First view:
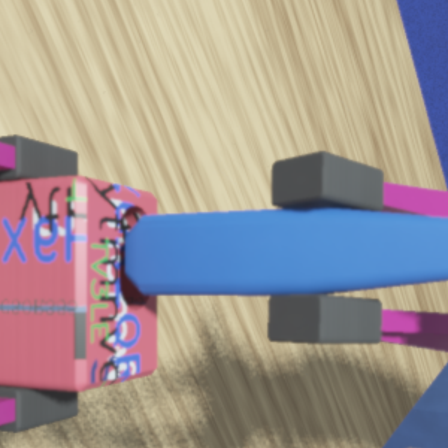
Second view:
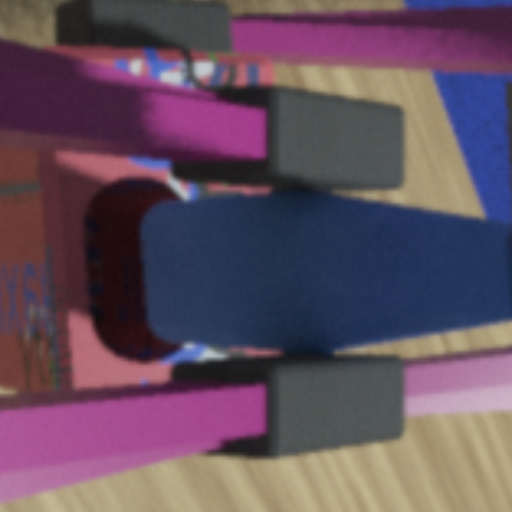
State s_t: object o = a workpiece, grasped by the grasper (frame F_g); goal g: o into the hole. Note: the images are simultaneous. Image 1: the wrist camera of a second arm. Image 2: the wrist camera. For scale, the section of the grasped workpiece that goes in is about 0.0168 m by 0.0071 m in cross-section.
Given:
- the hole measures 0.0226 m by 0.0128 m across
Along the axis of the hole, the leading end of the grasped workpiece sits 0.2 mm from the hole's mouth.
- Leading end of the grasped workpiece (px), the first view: (130, 255)
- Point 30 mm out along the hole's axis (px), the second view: (245, 269)
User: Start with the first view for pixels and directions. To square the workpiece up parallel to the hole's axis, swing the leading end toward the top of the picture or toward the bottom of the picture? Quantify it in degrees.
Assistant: 0.0°
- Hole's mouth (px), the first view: (136, 257)
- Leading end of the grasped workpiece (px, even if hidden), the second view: (162, 272)
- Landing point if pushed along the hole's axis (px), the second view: (162, 272)
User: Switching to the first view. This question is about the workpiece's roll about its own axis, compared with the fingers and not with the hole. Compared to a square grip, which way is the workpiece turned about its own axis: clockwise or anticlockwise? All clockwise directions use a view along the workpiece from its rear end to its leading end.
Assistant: Anticlockwise
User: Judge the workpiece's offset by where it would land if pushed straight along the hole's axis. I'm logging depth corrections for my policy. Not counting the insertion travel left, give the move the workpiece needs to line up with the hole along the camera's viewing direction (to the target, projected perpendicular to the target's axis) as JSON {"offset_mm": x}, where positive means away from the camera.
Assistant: {"offset_mm": 2.2}
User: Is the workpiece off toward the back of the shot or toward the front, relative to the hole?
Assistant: Toward the front
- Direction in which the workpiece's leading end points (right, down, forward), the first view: [-0.92, 0.00, 0.39]
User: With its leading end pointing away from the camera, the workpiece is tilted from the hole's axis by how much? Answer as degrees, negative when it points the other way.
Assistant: 0.0
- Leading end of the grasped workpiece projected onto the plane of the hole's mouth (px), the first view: (130, 255)
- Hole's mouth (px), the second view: (143, 269)
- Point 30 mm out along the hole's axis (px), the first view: (265, 255)
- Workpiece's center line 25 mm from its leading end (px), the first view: (238, 253)
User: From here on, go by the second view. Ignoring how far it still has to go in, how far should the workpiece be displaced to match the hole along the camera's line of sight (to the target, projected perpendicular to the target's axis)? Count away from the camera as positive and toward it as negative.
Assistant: -2.3 mm
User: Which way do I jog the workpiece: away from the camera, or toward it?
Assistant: toward
